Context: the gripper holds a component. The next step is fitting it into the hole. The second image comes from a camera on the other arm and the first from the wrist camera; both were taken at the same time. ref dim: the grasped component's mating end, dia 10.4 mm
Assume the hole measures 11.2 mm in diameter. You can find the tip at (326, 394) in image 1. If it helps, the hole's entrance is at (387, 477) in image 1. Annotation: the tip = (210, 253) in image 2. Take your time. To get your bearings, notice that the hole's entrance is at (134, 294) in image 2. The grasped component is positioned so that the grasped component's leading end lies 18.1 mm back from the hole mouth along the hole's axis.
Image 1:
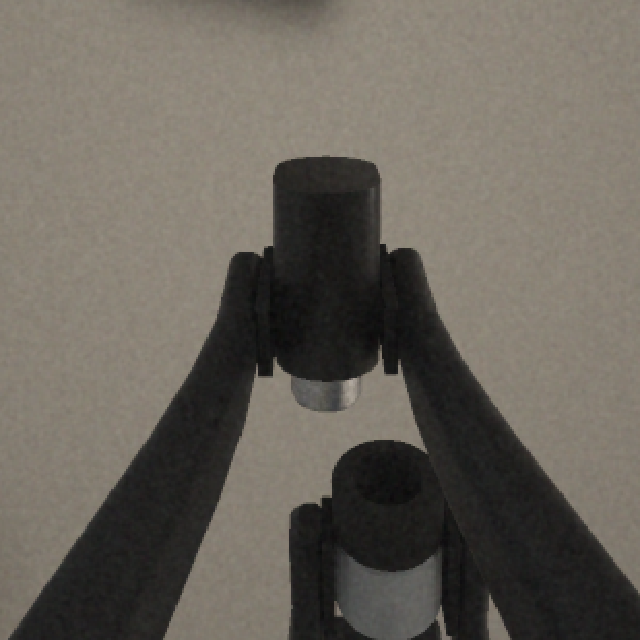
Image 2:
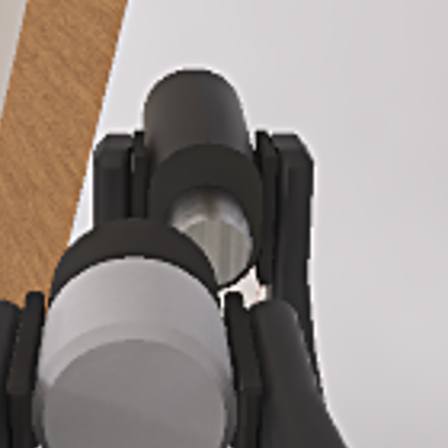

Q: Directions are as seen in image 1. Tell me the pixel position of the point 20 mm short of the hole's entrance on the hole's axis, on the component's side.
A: (387, 367)
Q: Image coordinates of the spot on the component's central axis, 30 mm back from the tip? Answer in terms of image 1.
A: (326, 194)
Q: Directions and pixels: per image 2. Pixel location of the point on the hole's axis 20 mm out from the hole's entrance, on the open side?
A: (134, 221)
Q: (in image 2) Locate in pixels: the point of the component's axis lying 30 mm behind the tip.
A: (193, 146)
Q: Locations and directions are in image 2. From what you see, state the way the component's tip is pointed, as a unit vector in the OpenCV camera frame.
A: [0.02, 0.41, -0.91]
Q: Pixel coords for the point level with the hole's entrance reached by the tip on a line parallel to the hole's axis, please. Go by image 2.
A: (221, 323)
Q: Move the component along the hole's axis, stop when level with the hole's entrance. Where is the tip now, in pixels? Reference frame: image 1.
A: (329, 495)
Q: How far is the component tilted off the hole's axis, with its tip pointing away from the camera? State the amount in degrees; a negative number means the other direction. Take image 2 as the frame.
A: 7
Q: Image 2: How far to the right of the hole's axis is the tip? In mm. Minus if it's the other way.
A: 8.9
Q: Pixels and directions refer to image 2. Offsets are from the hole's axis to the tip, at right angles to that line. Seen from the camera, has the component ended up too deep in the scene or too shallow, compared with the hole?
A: Too deep
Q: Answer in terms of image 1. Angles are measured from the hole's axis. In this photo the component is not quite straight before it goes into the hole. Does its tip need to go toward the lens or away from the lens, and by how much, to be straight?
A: Away from the lens, 7°
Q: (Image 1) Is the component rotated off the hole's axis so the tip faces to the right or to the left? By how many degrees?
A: left, 1°
